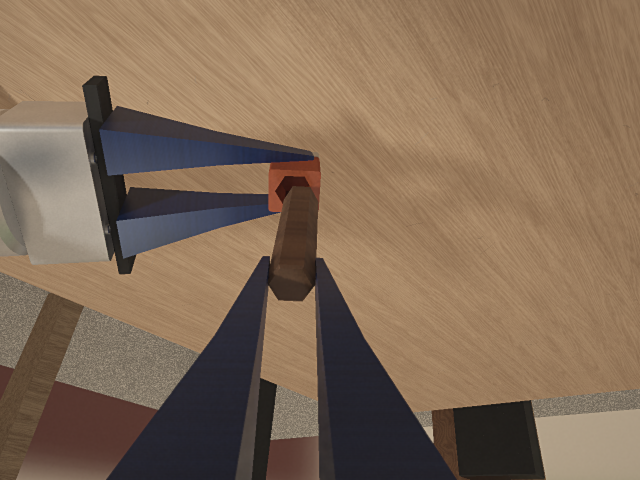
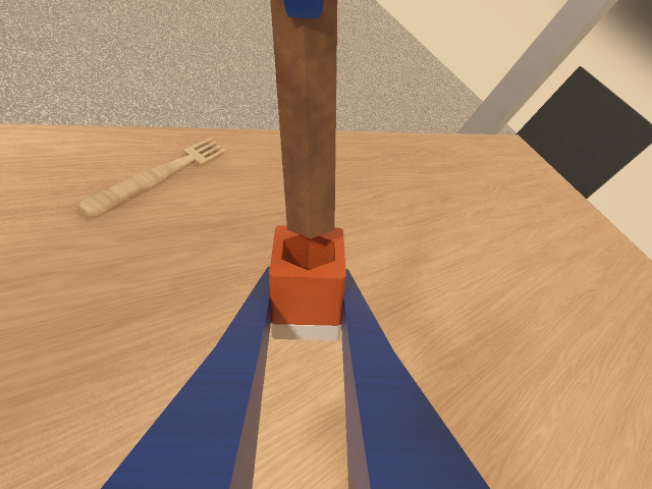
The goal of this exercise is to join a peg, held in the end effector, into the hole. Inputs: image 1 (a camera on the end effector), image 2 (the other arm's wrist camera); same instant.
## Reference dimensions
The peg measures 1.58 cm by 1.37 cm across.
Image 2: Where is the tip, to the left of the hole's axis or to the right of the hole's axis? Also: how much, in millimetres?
Right, 0.5 mm
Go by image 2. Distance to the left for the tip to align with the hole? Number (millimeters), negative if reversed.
0.5
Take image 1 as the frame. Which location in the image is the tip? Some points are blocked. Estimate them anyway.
x=301, y=199
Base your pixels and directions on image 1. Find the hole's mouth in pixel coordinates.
x=294, y=192
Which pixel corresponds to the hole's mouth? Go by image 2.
x=308, y=250
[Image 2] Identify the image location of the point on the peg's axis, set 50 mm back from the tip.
x=306, y=50
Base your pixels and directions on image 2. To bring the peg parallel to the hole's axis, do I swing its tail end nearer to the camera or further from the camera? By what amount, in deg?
Further, 3°
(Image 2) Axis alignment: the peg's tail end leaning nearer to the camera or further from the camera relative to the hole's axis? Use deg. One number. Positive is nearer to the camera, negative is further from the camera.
3
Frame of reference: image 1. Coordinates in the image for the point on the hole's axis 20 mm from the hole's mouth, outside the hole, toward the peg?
x=293, y=210
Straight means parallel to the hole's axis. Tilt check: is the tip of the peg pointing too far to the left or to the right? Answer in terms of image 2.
right
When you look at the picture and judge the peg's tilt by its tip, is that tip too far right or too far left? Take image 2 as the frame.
The tip is too far right.
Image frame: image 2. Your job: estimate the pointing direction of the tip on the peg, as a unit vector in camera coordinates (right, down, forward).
[0.00, 0.76, 0.65]
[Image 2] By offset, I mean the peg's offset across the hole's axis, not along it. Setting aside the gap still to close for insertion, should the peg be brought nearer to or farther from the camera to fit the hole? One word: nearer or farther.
nearer
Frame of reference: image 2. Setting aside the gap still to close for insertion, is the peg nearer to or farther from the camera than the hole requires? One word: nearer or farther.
farther
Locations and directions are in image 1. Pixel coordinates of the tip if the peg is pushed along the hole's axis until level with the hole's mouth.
x=301, y=193
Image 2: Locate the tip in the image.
x=311, y=223
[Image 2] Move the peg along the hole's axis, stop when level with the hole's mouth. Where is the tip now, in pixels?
x=310, y=243
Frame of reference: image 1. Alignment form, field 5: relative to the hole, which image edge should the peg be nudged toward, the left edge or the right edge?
Left edge
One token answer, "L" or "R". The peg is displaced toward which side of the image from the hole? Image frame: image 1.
R
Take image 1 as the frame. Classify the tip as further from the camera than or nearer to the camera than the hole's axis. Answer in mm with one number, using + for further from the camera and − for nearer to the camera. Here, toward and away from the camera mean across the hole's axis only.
0.6
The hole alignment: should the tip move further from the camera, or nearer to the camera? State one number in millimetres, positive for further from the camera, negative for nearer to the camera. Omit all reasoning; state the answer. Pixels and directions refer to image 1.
-0.6
